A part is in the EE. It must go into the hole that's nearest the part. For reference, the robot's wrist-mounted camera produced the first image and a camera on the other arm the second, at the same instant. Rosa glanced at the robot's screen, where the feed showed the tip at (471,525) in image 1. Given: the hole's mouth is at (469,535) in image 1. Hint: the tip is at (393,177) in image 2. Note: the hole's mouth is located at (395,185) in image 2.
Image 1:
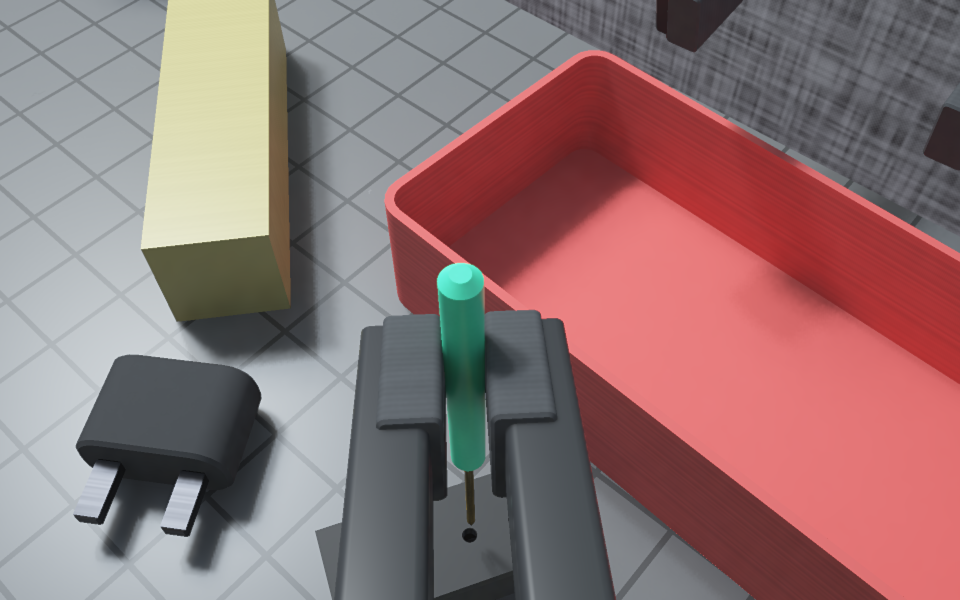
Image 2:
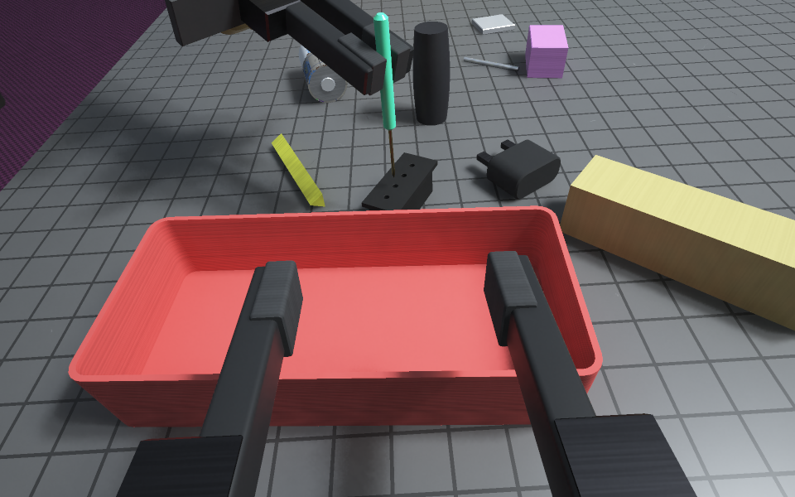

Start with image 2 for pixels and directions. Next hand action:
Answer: It's lined up and straight, so slide it straight in.
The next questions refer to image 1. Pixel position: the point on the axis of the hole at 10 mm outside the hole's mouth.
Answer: (468,517)
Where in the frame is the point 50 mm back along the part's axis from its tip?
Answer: (466,412)
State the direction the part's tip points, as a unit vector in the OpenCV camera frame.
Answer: [0.01, 0.59, 0.80]
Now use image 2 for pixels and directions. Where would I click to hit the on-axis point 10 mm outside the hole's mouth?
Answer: (394,172)
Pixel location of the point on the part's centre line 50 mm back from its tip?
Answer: (387,97)
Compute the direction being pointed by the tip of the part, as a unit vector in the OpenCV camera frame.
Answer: [0.05, 0.69, 0.72]
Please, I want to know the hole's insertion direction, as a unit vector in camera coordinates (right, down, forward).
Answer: [0.05, 0.69, 0.72]
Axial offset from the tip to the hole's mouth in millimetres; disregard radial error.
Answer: 6 mm
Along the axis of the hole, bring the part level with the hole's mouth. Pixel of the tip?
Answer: (394,186)
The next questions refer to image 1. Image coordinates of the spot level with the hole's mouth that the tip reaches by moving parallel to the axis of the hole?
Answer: (471,535)
